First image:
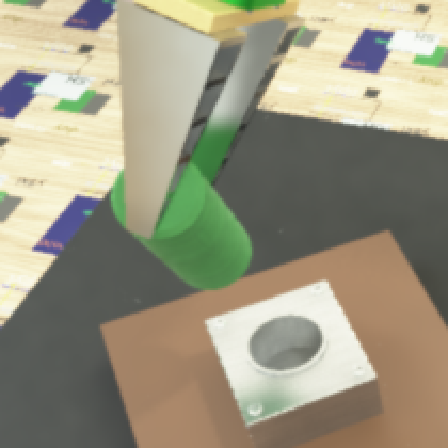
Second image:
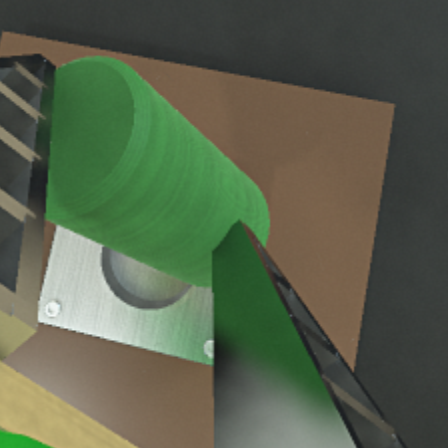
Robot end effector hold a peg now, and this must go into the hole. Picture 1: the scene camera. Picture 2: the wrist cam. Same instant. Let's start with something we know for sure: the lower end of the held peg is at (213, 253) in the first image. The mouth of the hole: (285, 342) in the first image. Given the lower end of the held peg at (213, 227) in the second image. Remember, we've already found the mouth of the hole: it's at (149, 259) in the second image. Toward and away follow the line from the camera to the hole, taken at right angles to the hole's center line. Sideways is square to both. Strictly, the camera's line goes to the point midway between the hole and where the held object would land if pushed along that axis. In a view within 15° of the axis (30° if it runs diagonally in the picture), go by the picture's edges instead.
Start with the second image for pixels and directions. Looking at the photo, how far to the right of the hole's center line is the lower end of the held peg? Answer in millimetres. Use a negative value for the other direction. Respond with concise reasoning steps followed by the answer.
Tip at (213, 227), hole at (149, 259)
Gap along the axis ≈ 43.6 mm
Pushed straight in, it lands at (210, 224)
Its miss has a component of 61.8 px to the right
Scale that way ≈ 3.08 px/mm
Offset = 61.8 / 3.08 = 20.1 mm
So: 20.1
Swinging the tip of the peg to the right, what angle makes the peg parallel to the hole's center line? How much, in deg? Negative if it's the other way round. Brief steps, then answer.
Tip at (213, 227)
50 mm back along its center line: (114, 160)
If it were straight, that would be at (219, 233)
The difference has a component of 105.7 px to the left
At about 5.35 px/mm, that's 105.7 / 5.35 = 19.8 mm
Its tail end leans asin(19.8 / 50) = 23° that way, so its tip points to the right
So: -23
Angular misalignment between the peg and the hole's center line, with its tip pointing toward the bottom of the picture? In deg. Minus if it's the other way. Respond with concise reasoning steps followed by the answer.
Tip at (213, 227)
50 mm back along its center line: (114, 160)
If it were straight, that would be at (219, 233)
The difference has a component of 73.4 px toward the top of the picture
At about 5.39 px/mm, that's 73.4 / 5.39 = 13.6 mm
Its tail end leans asin(13.6 / 50) = 16° that way, so its tip points toward the bottom of the picture
So: 16
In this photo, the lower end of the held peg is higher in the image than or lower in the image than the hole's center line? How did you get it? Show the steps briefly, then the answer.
Tip at (213, 227), hole at (149, 259)
Gap along the axis ≈ 43.6 mm
Pushed straight in, it lands at (210, 224)
Its miss has a component of 35.7 px toward the top of the picture
Scale that way ≈ 3.13 px/mm
Offset = 35.7 / 3.13 = 11.4 mm
So: higher
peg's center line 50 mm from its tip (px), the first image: (172, 209)
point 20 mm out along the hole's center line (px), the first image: (276, 310)
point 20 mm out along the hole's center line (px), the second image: (143, 264)
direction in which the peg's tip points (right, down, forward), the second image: [0.48, 0.41, 0.77]
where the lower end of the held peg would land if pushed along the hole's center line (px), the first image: (239, 327)
